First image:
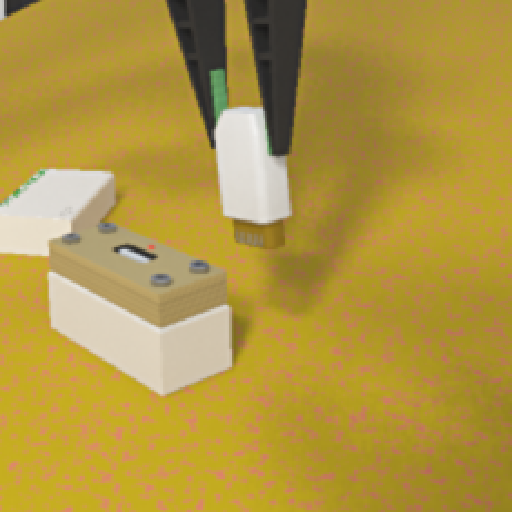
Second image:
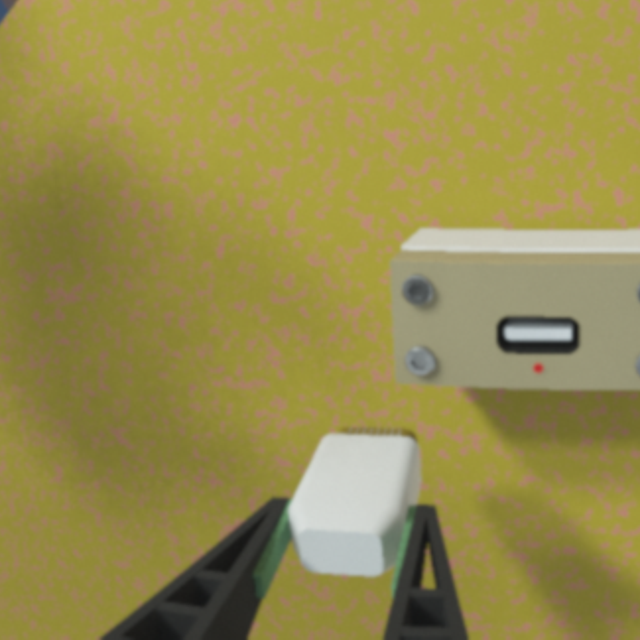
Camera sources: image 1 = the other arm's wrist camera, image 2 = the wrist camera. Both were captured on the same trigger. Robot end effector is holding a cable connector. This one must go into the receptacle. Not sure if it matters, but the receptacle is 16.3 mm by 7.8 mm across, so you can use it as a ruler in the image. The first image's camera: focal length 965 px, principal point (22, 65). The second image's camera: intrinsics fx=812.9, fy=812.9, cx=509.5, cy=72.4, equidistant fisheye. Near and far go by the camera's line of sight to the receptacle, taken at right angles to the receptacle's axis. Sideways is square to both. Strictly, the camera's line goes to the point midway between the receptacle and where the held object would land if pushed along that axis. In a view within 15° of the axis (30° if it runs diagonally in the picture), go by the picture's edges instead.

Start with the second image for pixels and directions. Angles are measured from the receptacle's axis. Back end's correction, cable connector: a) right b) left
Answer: b

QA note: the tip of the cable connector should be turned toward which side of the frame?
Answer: Right

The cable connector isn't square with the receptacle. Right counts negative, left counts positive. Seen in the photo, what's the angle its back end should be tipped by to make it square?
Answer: 6°

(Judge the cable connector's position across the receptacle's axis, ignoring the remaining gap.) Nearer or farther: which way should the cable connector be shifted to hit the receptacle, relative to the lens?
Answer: Nearer

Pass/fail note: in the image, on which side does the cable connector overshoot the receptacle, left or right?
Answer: Left

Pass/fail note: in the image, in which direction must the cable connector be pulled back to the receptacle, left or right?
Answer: Right
